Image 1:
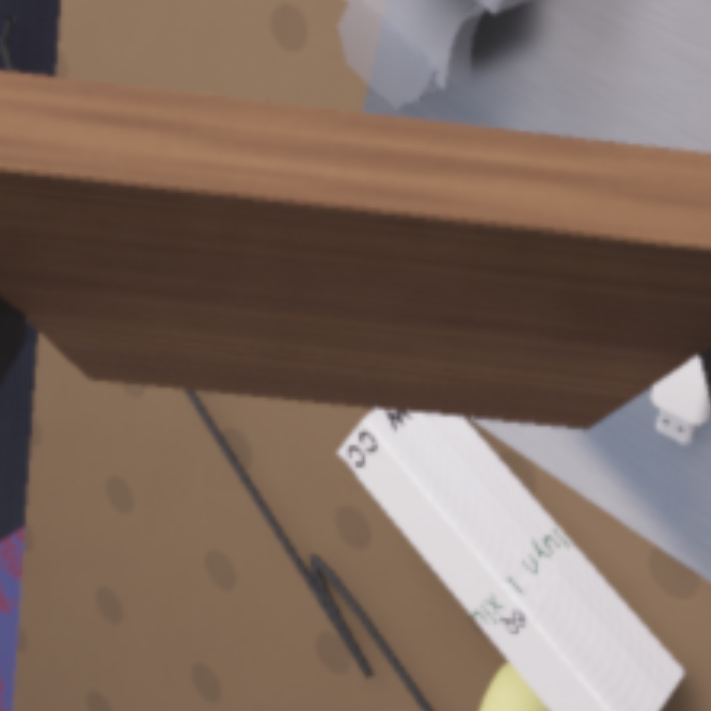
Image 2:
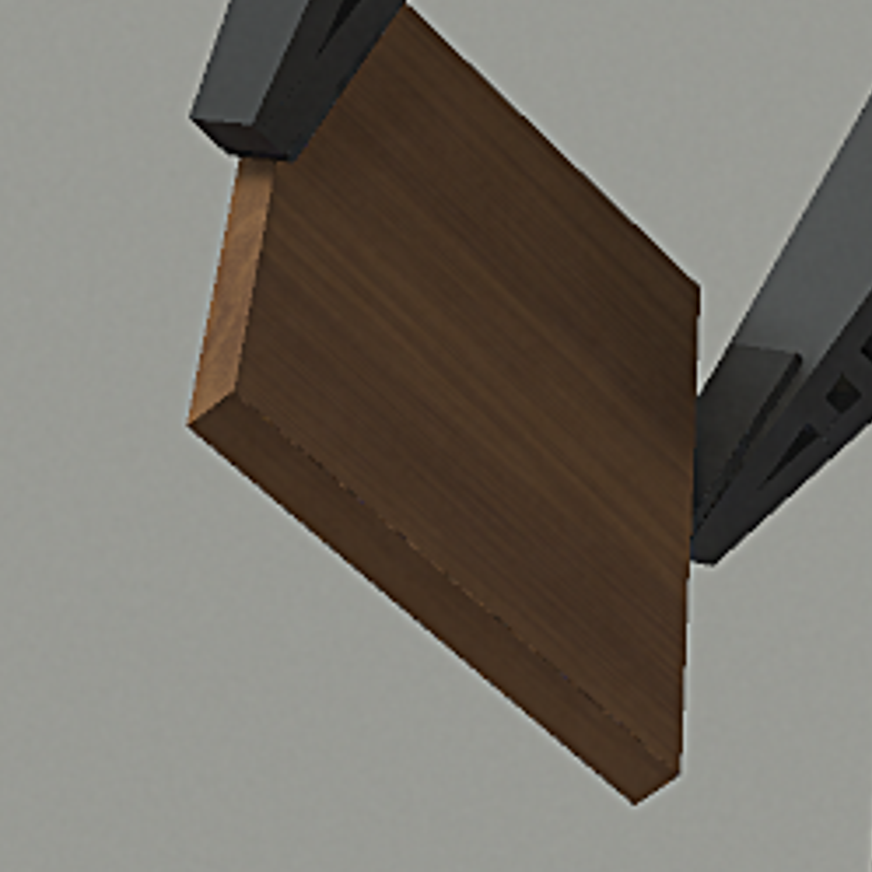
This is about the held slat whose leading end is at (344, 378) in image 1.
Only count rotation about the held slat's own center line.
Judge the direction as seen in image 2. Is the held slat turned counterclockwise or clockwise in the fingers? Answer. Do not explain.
counterclockwise
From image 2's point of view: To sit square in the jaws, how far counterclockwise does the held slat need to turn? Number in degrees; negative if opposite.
-5
